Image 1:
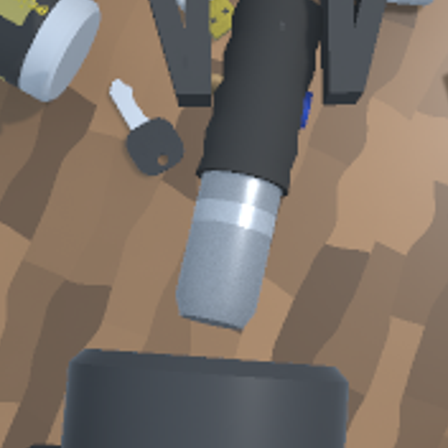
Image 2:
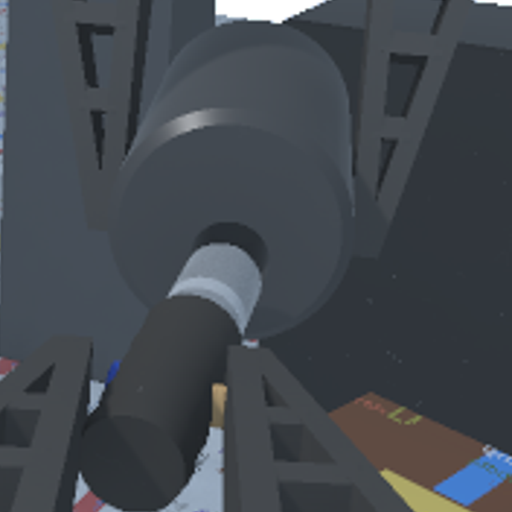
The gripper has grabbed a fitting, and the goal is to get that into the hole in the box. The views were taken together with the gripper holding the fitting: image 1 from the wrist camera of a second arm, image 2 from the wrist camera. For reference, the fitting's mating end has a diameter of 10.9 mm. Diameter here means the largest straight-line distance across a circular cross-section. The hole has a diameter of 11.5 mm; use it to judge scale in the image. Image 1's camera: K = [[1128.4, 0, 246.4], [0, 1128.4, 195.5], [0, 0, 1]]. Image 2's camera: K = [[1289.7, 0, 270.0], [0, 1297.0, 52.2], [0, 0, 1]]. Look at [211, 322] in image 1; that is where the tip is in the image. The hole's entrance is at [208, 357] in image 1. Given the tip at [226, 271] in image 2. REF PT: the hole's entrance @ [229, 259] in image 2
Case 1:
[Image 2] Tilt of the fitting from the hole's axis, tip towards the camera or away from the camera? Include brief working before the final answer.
Tip at [226, 271]
30 mm back along its center line: [169, 387]
If it were straight, that would be at [206, 377]
The difference has a component of 18.5 px away from the camera
At about 7.77 px/mm, that's 18.5 / 7.77 = 2.4 mm
Its back end leans asin(2.4 / 30) = 5° that way, so its tip points towards the camera
Answer: towards

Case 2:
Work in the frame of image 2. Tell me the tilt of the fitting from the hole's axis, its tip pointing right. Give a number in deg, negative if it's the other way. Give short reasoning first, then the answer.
Tip at [226, 271]
30 mm back along its center line: [169, 387]
If it were straight, that would be at [206, 377]
The difference has a component of 34.7 px left
At about 8.56 px/mm, that's 34.7 / 8.56 = 4.1 mm
Its back end leans asin(4.1 / 30) = 8° that way, so its tip points right
Answer: 8

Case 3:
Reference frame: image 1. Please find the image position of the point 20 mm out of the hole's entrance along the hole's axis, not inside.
[220, 206]

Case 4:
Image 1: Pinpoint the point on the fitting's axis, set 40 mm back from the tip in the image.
[274, 40]

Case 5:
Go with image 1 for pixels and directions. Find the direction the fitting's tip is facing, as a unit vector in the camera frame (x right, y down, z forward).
[-0.21, 0.95, -0.21]

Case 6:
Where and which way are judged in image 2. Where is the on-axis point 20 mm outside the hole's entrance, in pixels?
[216, 322]

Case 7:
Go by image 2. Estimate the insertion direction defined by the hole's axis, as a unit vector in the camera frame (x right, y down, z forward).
[0.05, -0.25, 0.97]

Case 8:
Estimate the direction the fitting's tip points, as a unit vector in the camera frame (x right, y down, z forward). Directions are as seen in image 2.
[0.19, -0.29, 0.94]

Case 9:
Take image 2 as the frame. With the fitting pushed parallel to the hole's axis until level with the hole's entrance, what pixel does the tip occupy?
[229, 258]

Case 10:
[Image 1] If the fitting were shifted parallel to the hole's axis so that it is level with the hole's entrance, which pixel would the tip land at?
[208, 357]

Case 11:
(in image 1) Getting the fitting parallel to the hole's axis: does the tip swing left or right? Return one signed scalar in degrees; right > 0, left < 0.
8

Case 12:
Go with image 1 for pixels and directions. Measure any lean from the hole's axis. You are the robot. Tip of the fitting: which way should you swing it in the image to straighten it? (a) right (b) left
a

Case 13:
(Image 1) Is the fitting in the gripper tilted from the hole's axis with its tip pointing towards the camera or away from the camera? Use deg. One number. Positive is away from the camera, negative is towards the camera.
-4
